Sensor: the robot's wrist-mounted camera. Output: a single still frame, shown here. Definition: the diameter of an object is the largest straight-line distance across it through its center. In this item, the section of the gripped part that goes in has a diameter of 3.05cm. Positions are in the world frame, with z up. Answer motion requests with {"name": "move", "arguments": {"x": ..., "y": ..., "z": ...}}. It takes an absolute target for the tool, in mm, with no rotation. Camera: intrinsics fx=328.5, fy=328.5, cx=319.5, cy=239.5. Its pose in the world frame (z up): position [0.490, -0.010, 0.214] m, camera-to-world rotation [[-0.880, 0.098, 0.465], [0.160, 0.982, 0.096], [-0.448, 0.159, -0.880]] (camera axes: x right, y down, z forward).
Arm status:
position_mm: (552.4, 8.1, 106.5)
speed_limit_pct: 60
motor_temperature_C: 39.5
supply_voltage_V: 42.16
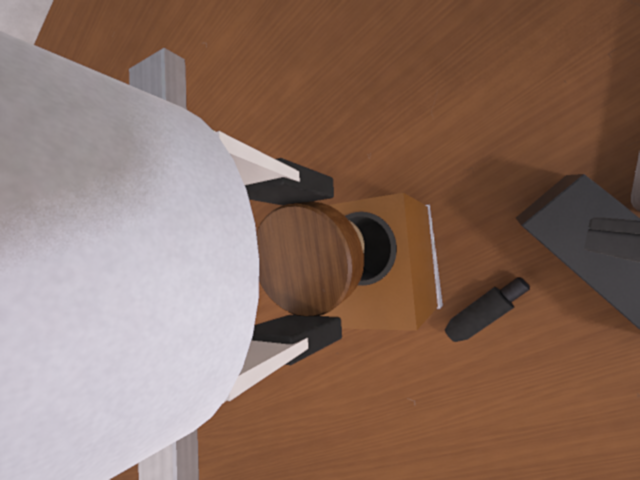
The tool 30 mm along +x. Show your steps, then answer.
Now at (552.4, 8.1, 106.5)
Move by (30.0, 0.0, 0.0)
x: 552.4 + 30.0 = 582.4
y: 8.1 + 0.0 = 8.1
z: 106.5 + 0.0 = 106.5
=> {"name": "move", "arguments": {"x": 582.4, "y": 8.1, "z": 106.5}}
